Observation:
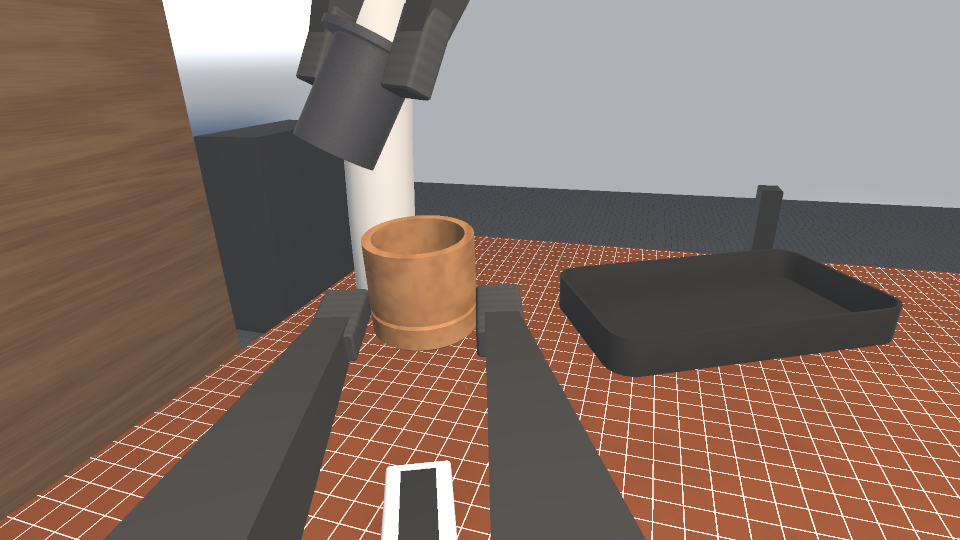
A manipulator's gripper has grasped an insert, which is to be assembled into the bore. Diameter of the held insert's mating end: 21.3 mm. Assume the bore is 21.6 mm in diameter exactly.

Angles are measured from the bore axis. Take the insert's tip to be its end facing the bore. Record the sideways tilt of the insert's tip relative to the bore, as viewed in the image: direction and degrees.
Left, 30.8°
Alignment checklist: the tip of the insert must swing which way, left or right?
right
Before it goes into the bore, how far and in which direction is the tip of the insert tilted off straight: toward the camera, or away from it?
10.1° toward the camera
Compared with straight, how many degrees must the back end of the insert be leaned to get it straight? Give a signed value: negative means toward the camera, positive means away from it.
-10.1°
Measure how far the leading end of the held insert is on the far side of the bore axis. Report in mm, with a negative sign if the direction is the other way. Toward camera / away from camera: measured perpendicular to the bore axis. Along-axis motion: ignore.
25.9
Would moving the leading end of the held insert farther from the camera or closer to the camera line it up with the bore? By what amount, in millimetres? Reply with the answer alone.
Closer, 25.9 mm
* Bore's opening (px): [417, 234]
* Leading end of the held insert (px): [334, 151]
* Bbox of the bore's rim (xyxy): [370, 218, 464, 254]
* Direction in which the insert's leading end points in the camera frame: [-0.44, 0.89, 0.15]
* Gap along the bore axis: 14.7 mm
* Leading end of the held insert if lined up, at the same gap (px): [411, 172]
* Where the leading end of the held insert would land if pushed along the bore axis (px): [343, 206]
